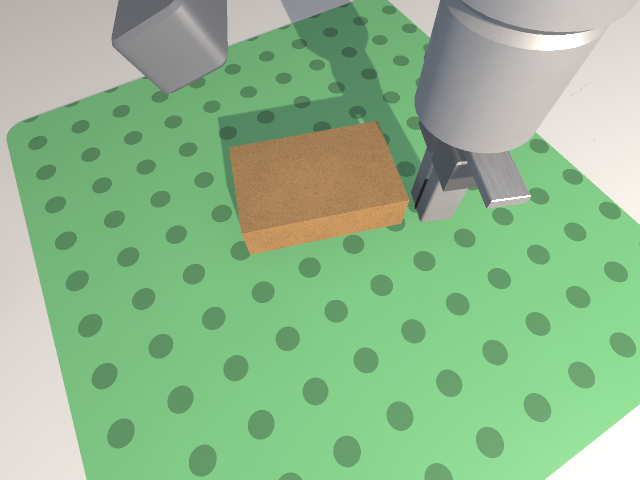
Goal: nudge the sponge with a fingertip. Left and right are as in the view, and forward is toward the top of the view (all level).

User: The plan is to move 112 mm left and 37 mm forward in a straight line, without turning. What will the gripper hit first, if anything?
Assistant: The sponge
